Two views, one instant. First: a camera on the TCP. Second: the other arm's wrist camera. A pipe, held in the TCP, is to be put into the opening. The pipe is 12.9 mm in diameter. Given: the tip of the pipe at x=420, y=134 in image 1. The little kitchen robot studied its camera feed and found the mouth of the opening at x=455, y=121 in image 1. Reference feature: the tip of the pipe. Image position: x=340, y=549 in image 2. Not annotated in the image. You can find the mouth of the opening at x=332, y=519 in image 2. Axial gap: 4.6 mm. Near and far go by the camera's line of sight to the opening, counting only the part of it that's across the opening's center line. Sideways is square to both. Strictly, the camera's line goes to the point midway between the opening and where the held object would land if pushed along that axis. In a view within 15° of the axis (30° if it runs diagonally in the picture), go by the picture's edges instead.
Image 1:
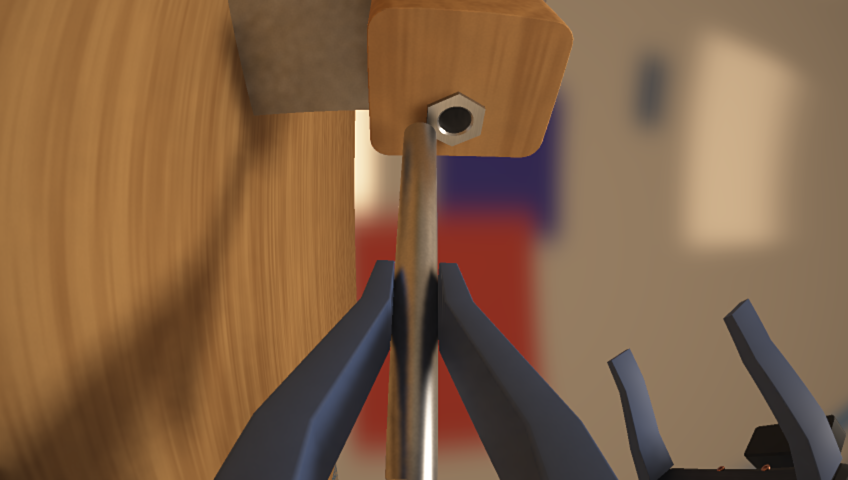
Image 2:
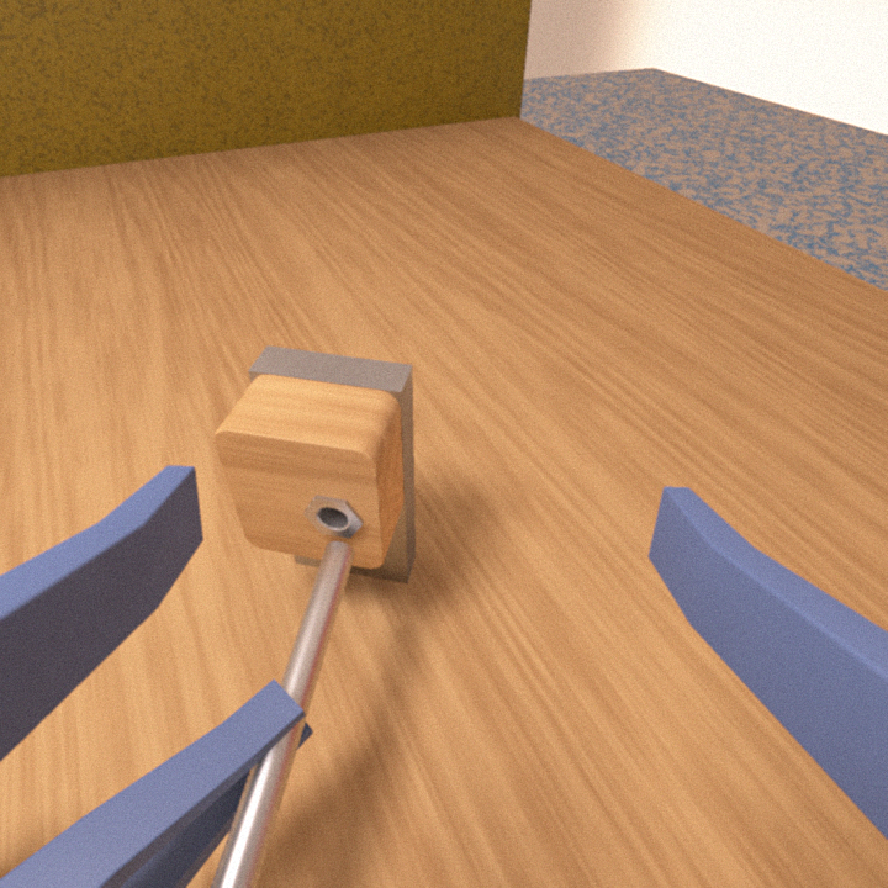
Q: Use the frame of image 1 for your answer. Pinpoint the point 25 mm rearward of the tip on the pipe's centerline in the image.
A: x=418, y=180
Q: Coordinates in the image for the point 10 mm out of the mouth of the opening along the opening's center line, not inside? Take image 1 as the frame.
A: x=458, y=136
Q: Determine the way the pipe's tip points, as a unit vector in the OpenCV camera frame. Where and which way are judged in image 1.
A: [0.01, -0.83, 0.56]
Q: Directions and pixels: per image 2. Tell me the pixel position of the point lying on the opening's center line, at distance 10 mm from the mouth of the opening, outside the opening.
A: x=324, y=537
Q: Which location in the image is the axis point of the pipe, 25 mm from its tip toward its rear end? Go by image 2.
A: x=324, y=601
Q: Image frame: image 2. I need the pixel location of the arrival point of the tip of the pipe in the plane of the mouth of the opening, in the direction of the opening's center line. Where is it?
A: x=344, y=541
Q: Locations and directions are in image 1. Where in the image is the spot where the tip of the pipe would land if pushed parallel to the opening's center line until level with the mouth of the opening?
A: x=419, y=128
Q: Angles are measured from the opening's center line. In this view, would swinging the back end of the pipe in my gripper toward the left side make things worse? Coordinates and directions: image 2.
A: No
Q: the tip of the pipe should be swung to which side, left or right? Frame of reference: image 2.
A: right
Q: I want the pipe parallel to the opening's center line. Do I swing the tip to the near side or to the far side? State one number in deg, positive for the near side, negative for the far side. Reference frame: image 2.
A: -3
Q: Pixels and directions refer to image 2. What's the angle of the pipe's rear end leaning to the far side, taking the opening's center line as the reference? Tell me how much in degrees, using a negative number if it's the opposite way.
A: +3
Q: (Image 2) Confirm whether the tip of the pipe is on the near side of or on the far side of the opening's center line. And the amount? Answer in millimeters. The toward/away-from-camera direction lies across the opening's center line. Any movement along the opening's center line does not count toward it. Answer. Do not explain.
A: 12.3 mm to the far side
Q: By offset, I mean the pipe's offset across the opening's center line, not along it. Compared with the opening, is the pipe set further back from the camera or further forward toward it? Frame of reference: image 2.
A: Further back
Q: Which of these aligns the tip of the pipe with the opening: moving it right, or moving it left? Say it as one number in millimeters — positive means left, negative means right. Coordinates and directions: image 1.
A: -14.8
